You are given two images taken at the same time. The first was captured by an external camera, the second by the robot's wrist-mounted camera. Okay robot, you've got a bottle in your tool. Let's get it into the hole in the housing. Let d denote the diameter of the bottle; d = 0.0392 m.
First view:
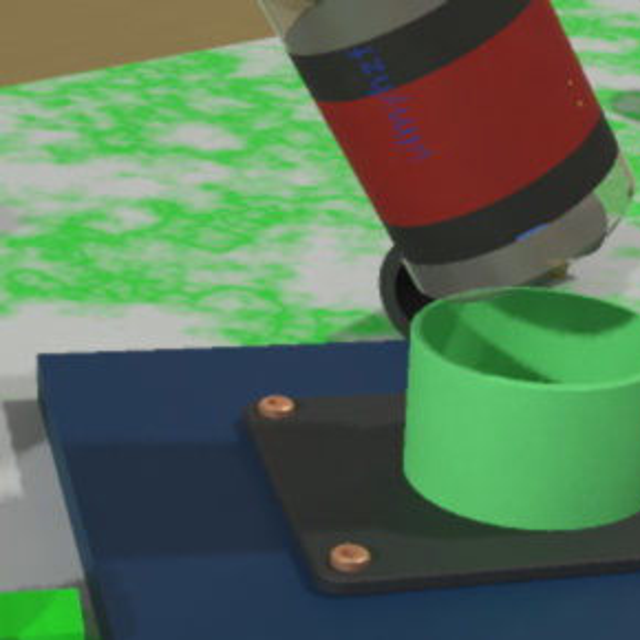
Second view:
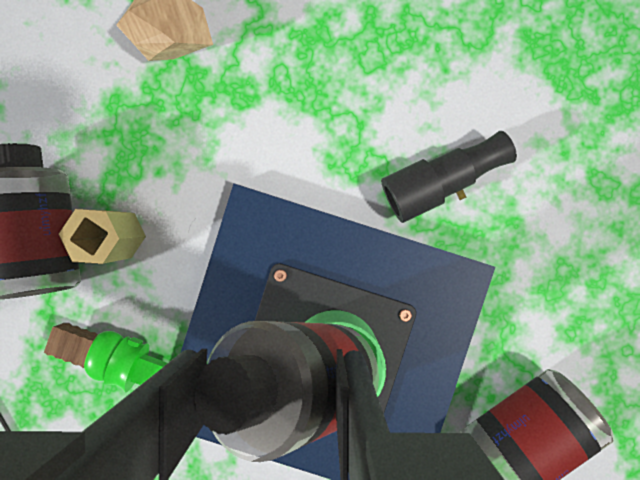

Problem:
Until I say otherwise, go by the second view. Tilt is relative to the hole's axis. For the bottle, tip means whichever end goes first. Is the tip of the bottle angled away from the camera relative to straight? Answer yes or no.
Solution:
yes
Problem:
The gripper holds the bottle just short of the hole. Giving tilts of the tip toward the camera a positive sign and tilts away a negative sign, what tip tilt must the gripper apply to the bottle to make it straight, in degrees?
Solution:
+17°
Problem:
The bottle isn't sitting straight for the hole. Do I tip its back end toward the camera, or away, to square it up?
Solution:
Away
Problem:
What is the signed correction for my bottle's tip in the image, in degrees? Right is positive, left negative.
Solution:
-26°
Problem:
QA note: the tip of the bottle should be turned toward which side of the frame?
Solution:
Left
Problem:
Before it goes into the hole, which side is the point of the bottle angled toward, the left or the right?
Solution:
It's angled toward the right.
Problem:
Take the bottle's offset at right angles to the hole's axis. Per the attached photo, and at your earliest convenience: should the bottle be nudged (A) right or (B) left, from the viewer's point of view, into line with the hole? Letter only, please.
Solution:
A
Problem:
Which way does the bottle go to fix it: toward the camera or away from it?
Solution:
Away from the camera, 4.3 mm.
